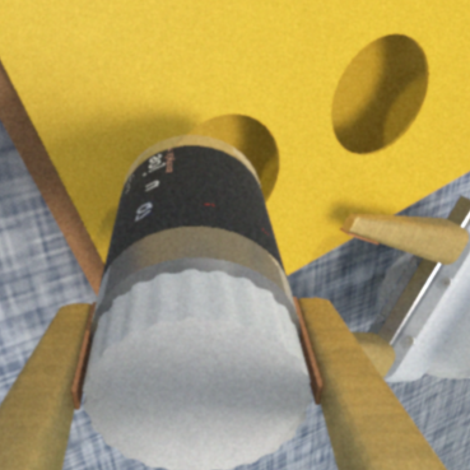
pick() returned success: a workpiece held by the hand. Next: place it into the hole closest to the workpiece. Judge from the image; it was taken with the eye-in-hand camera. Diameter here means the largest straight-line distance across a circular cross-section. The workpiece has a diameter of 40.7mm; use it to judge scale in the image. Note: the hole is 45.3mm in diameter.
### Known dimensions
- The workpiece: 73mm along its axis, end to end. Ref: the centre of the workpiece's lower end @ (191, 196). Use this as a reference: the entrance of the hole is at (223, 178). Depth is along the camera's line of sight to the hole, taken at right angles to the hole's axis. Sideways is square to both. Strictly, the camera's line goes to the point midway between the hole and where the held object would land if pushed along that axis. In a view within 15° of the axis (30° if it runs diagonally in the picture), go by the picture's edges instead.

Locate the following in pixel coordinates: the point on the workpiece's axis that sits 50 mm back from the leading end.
(194, 310)
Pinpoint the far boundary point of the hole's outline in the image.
(258, 211)
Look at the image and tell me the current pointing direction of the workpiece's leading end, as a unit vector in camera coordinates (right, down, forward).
[0.00, -0.49, 0.87]
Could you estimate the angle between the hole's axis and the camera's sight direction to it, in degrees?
37 deg
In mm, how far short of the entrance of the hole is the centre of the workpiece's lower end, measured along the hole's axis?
17.0 mm
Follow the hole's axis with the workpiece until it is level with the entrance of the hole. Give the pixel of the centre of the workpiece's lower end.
(169, 174)
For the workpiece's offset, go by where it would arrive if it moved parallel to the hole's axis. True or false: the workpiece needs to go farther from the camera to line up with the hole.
True
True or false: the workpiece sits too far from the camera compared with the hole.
False
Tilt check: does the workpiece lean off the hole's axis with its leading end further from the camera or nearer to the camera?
further
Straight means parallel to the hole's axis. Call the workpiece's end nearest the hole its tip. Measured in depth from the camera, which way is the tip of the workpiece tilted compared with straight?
Away from the camera
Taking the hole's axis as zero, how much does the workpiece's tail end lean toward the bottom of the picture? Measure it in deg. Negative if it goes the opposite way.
18
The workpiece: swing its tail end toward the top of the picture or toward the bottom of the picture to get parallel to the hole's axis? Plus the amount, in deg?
up, 18 deg
